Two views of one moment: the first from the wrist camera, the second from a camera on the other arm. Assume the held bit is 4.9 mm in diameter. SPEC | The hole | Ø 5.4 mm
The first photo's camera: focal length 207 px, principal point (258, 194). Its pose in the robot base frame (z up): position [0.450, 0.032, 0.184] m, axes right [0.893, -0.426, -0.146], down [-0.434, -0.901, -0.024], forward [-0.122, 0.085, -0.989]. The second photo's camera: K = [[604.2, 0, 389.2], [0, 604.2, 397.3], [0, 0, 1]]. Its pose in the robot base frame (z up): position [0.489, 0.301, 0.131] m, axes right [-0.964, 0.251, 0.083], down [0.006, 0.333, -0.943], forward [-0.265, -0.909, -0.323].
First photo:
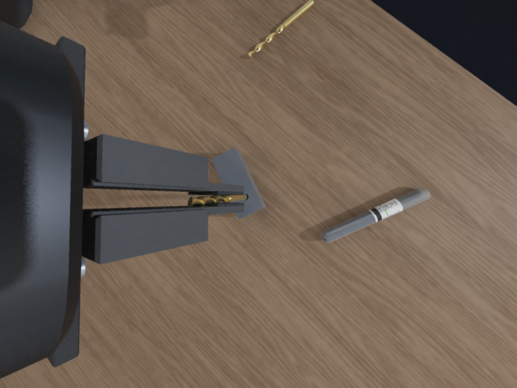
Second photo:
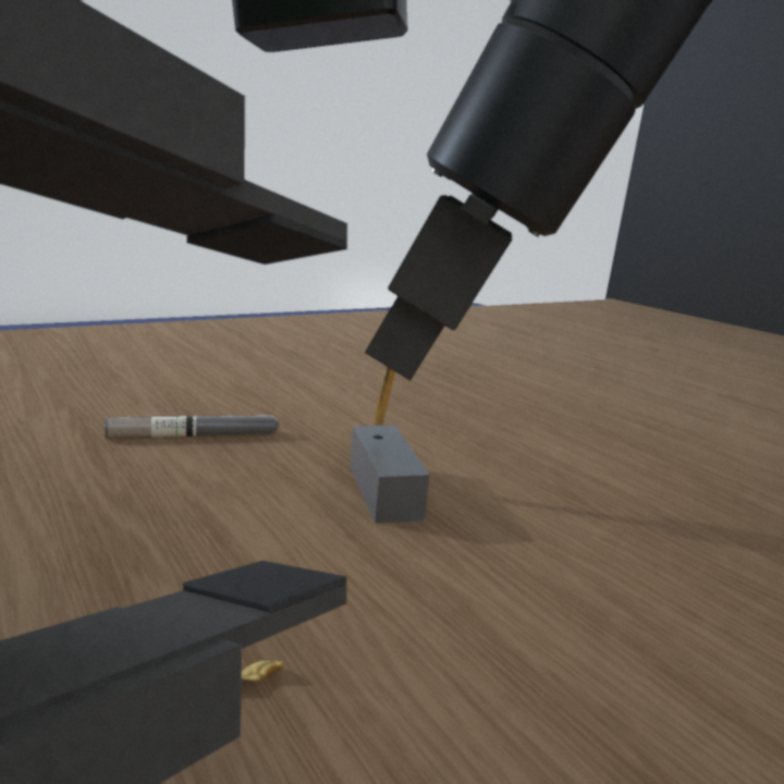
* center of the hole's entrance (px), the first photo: (245, 197)
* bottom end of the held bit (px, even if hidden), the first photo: (244, 196)
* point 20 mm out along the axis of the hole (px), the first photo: (239, 196)
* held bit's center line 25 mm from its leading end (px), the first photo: (231, 198)
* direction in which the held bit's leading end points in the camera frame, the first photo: [0.27, -0.02, 0.96]
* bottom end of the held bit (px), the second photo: (378, 423)
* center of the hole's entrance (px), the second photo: (378, 437)
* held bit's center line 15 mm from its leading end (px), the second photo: (384, 393)
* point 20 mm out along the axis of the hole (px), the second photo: (381, 397)
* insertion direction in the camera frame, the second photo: [-0.08, 0.94, 0.32]
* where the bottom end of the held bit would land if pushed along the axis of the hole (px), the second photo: (376, 437)
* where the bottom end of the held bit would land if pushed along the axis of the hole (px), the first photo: (245, 196)
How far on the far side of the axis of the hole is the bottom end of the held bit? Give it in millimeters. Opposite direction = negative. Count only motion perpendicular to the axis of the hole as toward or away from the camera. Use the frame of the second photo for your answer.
0.1
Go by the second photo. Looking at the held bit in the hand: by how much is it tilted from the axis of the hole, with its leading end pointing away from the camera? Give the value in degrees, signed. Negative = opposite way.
-1
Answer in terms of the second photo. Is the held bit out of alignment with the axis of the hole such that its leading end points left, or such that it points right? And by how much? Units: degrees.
8° left
